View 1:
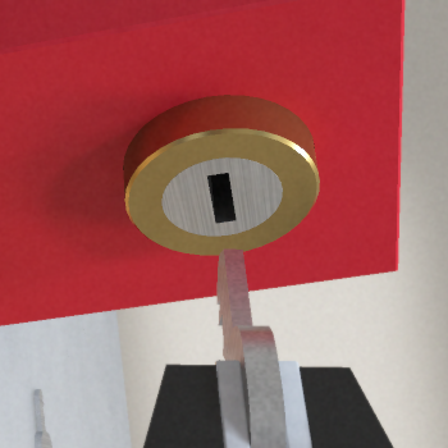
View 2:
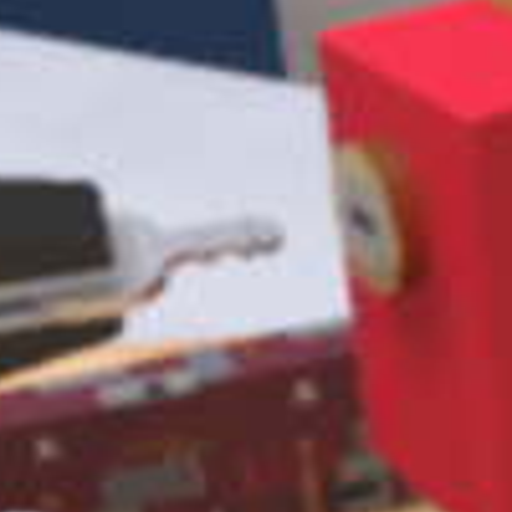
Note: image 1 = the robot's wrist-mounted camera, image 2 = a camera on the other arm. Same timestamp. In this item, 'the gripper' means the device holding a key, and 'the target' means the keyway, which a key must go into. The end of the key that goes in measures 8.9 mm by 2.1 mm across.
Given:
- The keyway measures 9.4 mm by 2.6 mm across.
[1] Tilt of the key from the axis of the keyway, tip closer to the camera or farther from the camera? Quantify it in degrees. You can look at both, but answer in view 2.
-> closer, 13°
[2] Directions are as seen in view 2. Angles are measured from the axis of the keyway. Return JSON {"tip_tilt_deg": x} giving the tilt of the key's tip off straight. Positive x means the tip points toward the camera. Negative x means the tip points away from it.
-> {"tip_tilt_deg": 13}
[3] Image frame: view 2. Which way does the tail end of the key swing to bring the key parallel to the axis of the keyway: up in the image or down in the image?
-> down
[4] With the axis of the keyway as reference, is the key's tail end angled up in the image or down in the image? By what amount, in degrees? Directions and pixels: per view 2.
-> up, 7°
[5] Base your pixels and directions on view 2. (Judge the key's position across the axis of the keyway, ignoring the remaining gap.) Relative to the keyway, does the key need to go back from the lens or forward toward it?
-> Forward toward the lens, 3 mm.
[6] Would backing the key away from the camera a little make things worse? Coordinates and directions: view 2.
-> Yes
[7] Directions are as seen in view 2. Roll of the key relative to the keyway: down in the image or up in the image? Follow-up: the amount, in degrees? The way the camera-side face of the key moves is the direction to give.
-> down, 13°
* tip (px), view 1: [227, 263]
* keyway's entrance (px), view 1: [221, 198]
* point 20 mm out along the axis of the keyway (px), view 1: [236, 332]
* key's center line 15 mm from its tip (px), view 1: [237, 351]
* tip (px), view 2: [282, 235]
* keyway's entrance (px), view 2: [362, 221]
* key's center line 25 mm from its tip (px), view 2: [121, 260]
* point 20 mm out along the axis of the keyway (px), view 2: [243, 254]
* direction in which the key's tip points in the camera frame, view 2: [0.98, -0.18, 0.13]
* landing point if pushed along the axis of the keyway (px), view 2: [354, 215]
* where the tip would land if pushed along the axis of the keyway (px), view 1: [219, 182]
